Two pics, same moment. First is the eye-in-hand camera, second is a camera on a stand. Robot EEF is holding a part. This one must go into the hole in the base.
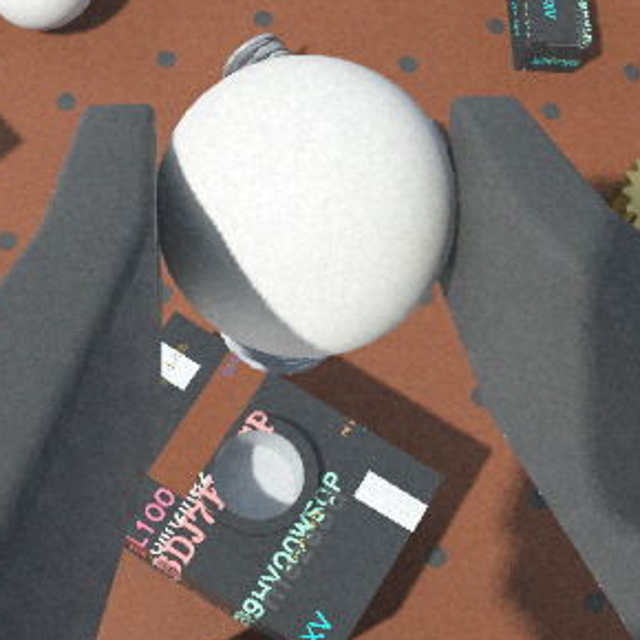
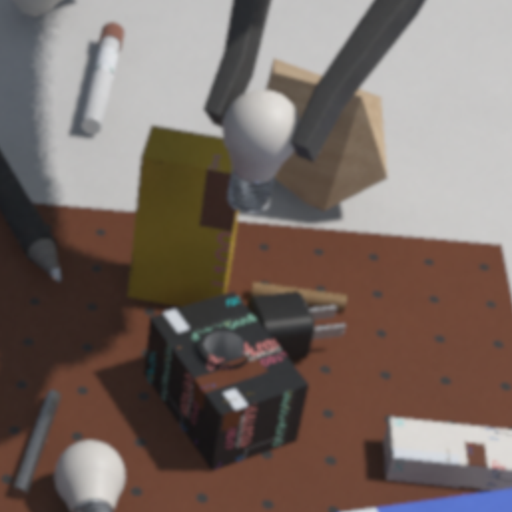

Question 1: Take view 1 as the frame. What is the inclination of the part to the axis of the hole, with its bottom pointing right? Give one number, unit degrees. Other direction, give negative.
1.2
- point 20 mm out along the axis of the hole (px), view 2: [230, 312]
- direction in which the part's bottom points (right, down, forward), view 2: [-0.06, 0.74, 0.67]
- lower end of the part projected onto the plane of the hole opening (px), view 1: [243, 441]
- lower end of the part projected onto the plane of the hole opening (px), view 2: [223, 356]
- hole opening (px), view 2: [224, 345]
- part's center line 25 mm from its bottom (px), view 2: [257, 151]
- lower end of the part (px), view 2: [248, 201]
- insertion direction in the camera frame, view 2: [-0.04, 0.74, 0.67]
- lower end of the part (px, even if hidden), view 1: [282, 312]
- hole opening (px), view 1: [257, 474]
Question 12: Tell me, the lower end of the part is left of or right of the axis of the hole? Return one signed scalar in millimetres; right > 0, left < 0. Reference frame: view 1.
-2.8
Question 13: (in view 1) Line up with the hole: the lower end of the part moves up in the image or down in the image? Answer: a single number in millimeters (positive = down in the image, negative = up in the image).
6.6
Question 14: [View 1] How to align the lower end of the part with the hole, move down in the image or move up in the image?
down
